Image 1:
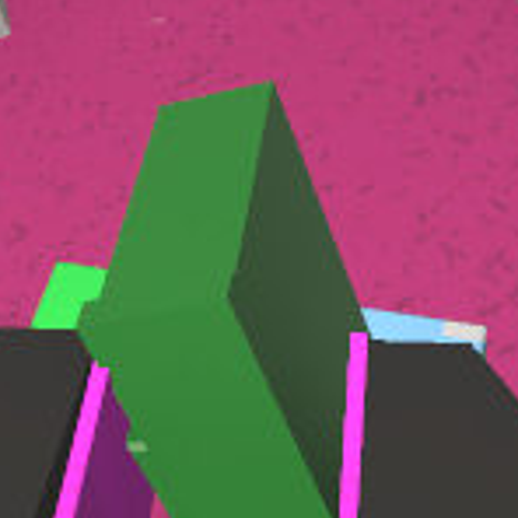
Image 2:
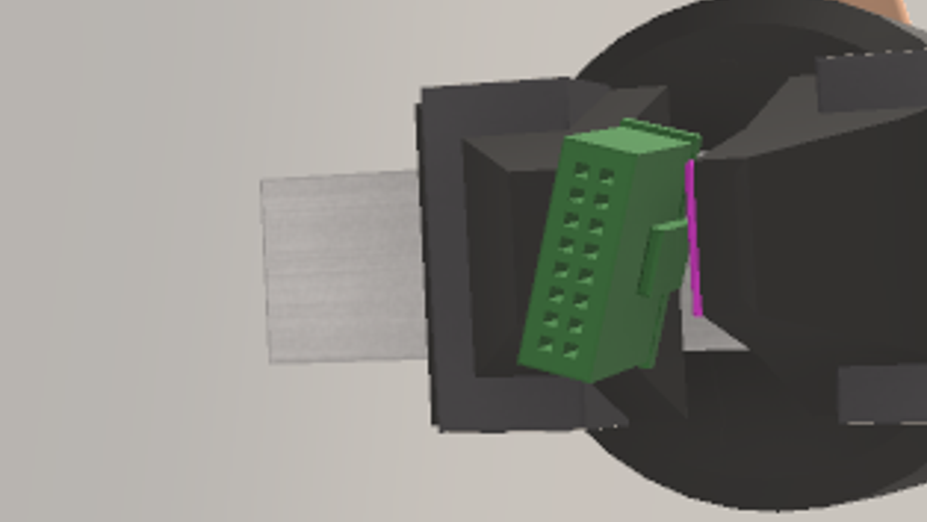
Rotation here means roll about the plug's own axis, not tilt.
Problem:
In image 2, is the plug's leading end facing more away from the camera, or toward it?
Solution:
toward

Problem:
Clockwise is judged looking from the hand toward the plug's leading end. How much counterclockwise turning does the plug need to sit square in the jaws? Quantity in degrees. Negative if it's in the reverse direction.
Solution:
-17

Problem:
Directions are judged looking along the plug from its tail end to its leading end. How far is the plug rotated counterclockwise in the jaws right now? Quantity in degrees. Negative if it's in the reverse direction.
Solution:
17

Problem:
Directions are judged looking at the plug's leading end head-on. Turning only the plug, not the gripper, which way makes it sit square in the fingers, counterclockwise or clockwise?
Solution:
counterclockwise
